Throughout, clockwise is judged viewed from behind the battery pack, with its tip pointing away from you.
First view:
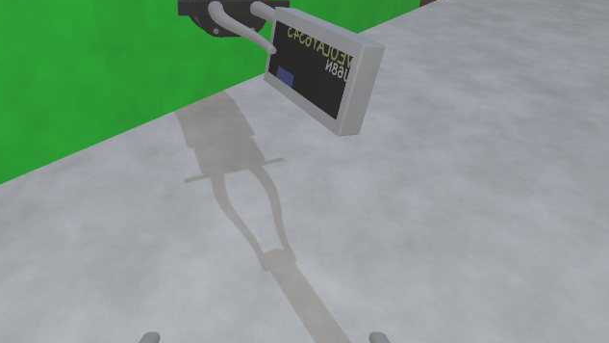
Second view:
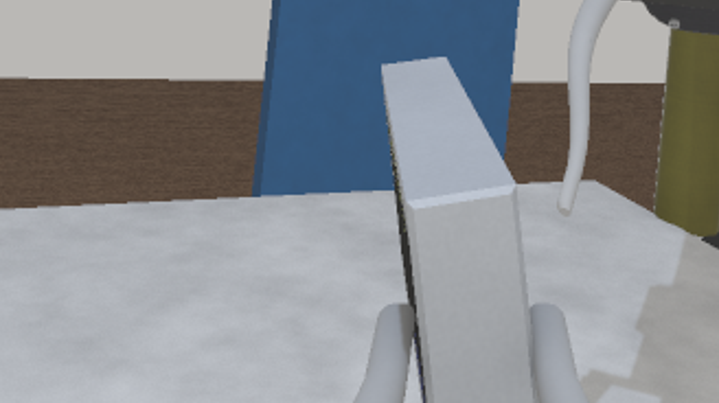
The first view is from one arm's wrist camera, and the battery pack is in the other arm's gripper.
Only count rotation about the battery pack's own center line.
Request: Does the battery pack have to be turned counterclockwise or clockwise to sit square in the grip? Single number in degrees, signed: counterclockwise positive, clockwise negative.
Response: -6

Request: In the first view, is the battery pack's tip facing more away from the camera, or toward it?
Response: toward
